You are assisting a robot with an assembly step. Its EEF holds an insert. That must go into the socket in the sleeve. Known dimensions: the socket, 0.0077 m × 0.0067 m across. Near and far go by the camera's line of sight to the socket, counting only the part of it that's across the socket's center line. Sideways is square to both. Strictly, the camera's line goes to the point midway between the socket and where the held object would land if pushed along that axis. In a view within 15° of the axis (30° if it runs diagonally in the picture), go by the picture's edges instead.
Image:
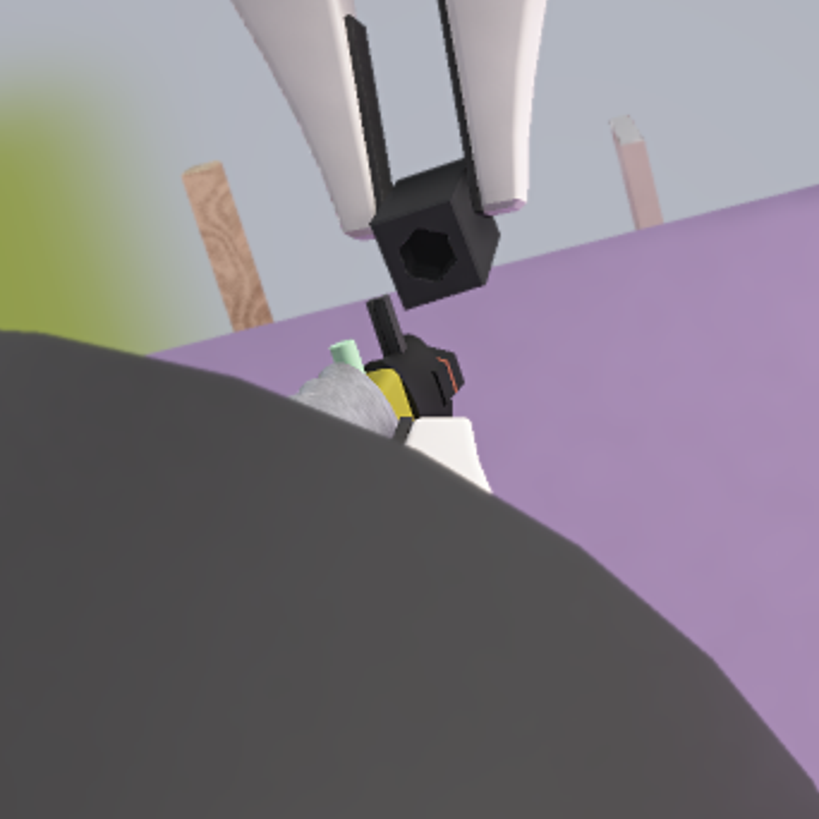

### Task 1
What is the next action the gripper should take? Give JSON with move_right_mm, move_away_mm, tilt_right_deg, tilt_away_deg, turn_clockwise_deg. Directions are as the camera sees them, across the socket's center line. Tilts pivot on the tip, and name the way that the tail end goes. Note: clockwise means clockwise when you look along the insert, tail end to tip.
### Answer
{"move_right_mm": -6.2, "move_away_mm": -4.0, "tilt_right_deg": 9, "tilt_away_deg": 4, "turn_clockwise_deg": -1}
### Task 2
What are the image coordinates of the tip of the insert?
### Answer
(435, 374)
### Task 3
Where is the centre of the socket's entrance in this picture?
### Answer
(427, 255)
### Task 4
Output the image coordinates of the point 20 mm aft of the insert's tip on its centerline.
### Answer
(386, 424)
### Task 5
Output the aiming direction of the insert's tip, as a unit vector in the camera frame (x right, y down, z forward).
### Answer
[0.16, -0.24, 0.96]
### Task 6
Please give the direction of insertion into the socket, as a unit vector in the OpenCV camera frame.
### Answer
[0.05, -0.37, 0.93]
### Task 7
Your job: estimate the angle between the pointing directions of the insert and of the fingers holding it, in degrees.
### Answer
10 degrees
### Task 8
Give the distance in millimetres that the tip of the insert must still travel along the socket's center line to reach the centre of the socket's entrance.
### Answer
26.4 mm
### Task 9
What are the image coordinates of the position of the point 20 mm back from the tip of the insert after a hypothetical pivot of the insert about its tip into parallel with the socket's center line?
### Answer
(409, 449)
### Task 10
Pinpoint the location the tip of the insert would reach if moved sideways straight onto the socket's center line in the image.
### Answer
(396, 324)
